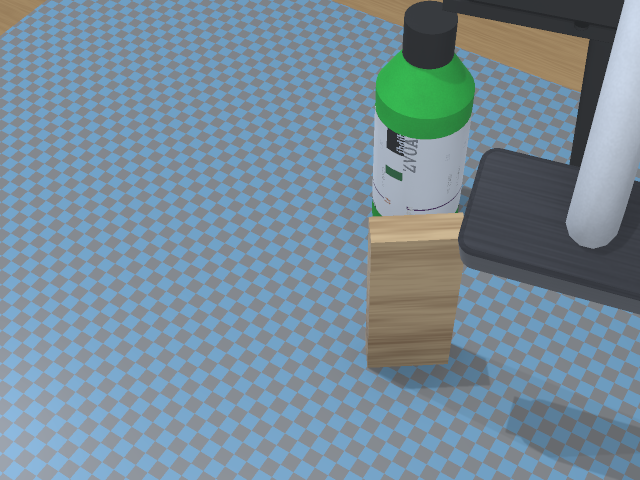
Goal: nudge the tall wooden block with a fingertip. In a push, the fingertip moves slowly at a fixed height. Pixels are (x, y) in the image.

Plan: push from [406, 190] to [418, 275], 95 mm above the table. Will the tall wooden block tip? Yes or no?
Yes
